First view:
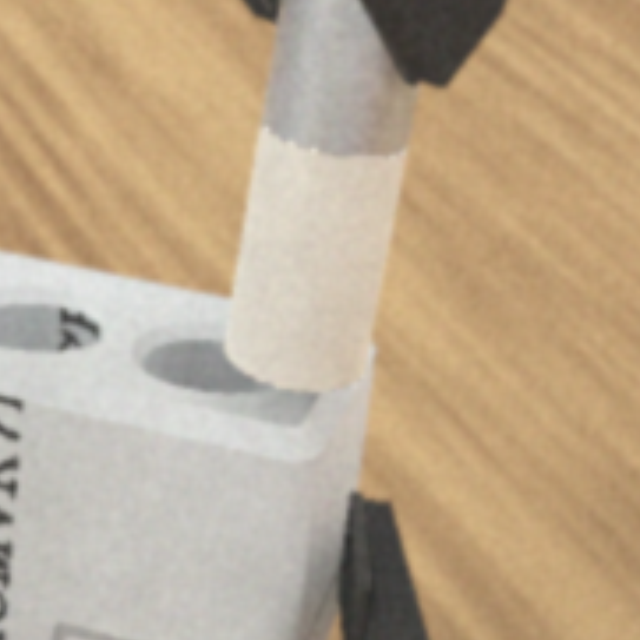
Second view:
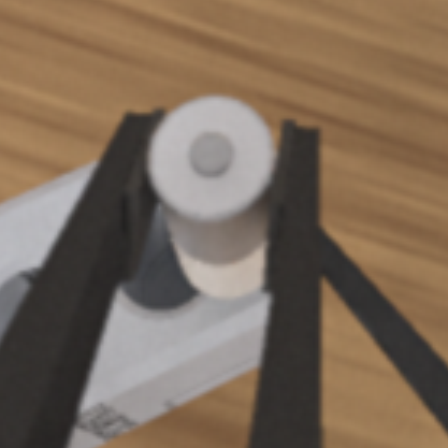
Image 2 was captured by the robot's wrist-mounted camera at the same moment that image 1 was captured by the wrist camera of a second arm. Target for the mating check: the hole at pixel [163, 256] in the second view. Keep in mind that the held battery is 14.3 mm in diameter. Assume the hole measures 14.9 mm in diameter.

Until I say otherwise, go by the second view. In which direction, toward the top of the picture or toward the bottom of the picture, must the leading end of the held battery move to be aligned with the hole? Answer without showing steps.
Down
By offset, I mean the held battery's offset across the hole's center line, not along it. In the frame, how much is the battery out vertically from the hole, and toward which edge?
1 mm, toward the top edge
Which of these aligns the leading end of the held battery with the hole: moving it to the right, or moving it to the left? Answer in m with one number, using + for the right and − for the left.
-0.010
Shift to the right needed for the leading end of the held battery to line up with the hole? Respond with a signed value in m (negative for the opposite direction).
-0.010
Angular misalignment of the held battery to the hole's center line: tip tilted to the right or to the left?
Left
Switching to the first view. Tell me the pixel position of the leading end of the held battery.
(294, 359)
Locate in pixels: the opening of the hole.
(214, 356)
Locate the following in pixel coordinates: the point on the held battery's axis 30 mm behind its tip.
(344, 76)
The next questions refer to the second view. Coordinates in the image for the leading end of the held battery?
(229, 246)
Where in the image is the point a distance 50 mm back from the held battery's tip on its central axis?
(211, 156)
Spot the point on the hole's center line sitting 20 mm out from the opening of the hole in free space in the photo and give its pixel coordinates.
(140, 225)
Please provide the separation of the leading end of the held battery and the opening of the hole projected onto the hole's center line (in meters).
0.003 m
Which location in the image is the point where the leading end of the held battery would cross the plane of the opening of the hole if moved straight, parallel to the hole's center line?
(231, 251)
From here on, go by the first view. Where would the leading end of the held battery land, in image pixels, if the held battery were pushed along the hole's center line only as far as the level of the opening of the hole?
(290, 388)
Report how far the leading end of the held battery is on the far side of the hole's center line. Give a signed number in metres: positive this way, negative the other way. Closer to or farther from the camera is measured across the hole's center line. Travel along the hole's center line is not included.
-0.006
